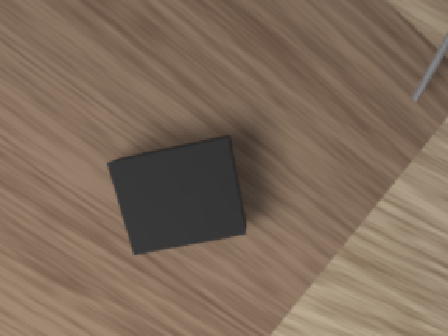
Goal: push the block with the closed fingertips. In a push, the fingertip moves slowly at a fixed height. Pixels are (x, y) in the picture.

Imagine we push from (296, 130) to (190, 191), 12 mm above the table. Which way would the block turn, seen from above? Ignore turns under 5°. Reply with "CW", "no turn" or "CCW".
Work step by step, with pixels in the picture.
In the picture, it goes mostly left.
The center of mass is at (181, 195).
The push's line passes through the center of mass.
Pushing left, through the center of mass, slides it with almost no turn.
Answer: no turn
